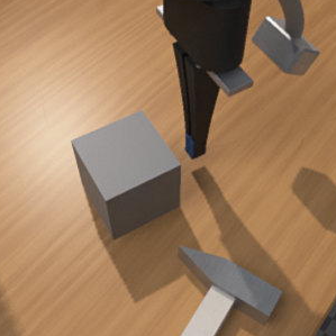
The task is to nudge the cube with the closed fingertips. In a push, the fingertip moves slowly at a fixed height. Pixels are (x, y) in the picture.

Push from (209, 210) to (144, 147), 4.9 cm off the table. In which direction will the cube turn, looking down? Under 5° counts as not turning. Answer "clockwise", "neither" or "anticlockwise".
anticlockwise
